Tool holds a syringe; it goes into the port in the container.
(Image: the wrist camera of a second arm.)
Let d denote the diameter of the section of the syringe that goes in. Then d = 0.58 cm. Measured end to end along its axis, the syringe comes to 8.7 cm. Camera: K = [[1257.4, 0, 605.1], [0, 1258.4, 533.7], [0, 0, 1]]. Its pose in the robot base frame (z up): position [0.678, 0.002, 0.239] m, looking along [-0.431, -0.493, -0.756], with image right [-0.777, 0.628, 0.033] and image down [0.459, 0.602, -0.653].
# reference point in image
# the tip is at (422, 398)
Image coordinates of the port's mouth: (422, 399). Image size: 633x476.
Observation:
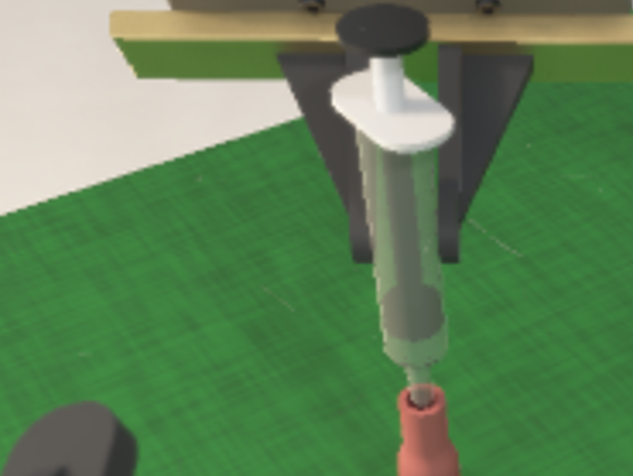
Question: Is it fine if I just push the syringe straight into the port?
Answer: Yes. It's lined up and straight, so slide it straight in.
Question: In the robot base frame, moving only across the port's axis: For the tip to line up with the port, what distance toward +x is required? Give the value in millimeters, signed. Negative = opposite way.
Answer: 0.0
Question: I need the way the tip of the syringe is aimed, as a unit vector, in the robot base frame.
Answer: [0.00, 0.00, -1.00]
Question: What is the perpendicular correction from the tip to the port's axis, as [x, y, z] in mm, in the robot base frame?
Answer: [0.0, 0.0, 0.0]
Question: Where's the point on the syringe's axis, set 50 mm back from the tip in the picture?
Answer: (402, 209)
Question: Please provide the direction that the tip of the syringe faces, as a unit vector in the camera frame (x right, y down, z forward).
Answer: [-0.03, 0.65, 0.76]
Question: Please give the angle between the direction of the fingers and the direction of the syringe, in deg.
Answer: 58°
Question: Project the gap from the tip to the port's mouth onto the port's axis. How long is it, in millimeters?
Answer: 0.1 mm
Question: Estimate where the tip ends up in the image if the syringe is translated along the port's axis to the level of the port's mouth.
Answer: (422, 399)
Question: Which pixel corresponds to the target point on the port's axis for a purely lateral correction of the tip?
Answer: (422, 398)
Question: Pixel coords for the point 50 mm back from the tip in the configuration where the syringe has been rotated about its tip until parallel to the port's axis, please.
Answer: (402, 209)
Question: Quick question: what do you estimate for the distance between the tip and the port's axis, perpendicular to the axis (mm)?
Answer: 0.0 mm
